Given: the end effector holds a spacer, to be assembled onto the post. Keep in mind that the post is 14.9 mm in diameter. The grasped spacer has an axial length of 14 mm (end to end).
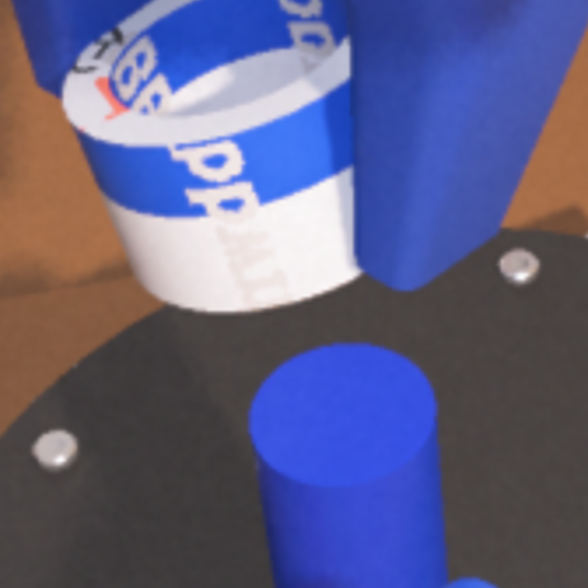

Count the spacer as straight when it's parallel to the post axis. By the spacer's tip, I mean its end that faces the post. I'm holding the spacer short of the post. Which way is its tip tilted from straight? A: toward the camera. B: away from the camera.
A

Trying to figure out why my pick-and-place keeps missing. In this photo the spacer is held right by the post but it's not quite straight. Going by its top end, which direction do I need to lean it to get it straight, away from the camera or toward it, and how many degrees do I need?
Toward the camera, 11°

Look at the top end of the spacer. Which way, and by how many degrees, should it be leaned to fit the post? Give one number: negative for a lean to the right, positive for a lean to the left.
-11°

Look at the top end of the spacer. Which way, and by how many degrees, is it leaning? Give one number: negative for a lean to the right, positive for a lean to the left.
+11°

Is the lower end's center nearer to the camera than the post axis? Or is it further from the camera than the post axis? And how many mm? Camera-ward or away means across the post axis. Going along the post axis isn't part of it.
2 mm nearer

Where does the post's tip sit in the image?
(342, 413)

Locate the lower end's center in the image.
(291, 207)

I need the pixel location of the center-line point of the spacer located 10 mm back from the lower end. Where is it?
(249, 93)

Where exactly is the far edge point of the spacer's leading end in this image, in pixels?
(287, 123)

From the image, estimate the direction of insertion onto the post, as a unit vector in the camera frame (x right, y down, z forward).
[0.00, 0.77, 0.63]

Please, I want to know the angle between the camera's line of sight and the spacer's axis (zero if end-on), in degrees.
58

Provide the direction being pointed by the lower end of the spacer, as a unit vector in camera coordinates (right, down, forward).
[0.22, 0.84, 0.49]

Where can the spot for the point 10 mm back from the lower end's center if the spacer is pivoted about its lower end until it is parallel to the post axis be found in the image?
(278, 103)

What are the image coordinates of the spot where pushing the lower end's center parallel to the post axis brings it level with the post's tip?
(318, 433)
